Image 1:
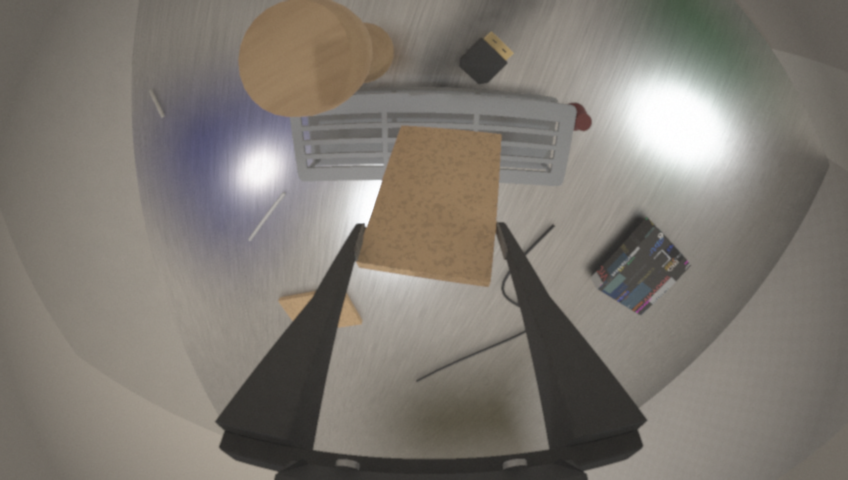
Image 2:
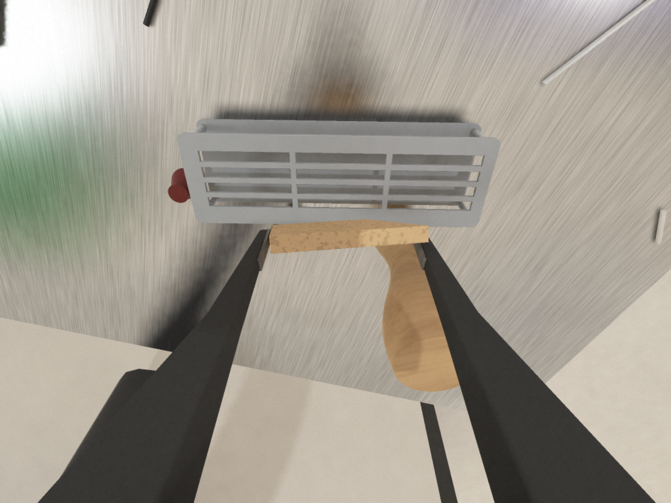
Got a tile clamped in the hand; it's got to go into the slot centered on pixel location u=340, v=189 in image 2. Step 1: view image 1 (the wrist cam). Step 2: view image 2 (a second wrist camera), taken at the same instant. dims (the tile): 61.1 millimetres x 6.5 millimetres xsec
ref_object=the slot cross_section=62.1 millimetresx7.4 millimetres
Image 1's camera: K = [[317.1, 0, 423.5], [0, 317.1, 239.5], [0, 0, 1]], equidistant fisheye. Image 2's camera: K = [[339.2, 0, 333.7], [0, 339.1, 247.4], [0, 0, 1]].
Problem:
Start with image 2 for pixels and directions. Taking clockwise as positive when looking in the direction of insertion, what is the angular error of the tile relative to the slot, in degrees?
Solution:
-2°
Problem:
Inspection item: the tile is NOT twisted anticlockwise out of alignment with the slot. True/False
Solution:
False
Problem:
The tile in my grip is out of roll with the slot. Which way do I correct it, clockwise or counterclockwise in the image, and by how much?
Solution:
Clockwise, by 2°.
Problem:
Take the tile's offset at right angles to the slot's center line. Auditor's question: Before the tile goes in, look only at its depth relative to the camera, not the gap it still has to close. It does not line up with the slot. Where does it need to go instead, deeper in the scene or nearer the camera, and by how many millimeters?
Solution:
Nearer the camera, 10.3 mm
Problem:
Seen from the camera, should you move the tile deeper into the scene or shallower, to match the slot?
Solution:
Shallower
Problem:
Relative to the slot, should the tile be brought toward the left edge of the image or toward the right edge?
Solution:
It should be brought toward the right edge.
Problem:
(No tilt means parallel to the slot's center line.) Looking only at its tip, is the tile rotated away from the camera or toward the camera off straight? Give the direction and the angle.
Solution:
Away from the camera, 28°
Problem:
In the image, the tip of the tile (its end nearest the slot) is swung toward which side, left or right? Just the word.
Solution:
left
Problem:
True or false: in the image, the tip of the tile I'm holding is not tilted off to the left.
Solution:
False
